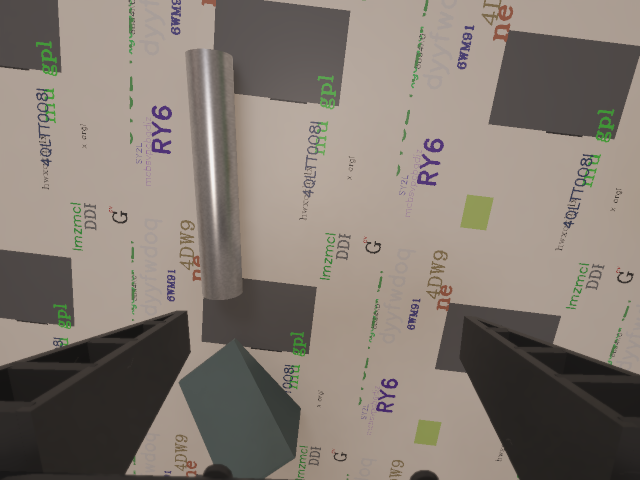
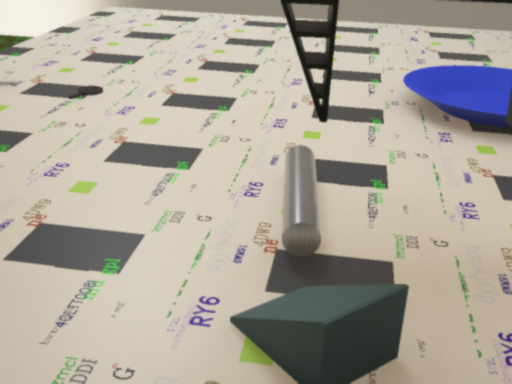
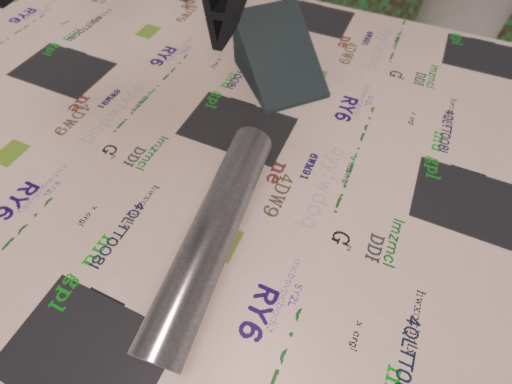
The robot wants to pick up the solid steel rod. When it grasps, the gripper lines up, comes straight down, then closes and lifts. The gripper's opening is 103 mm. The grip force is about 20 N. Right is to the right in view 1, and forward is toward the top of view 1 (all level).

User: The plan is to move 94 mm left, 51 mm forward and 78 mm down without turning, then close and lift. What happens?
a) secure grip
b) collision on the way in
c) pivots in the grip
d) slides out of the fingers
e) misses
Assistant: a

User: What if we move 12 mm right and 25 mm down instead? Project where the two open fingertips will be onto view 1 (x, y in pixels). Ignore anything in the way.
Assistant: (236, 305) and (467, 309)

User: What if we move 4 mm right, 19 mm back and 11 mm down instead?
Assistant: (212, 358) and (456, 364)

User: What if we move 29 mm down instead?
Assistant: (213, 301) and (438, 305)

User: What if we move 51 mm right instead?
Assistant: (324, 333) and (601, 338)

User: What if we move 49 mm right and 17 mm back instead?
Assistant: (317, 372) and (586, 378)

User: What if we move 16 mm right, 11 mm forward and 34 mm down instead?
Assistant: (250, 275) and (471, 278)

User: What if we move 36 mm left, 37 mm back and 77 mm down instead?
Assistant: (185, 324) and (350, 328)
